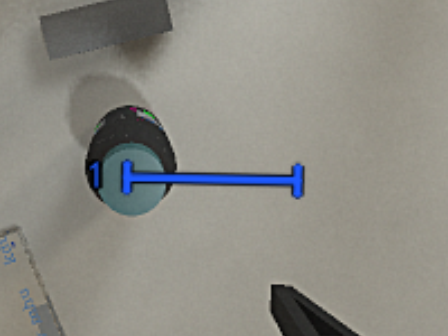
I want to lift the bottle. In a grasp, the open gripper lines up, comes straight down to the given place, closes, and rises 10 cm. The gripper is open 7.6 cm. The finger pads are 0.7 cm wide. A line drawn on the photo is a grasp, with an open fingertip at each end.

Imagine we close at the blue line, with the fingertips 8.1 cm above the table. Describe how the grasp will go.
A finger hits the bottle on the way in.
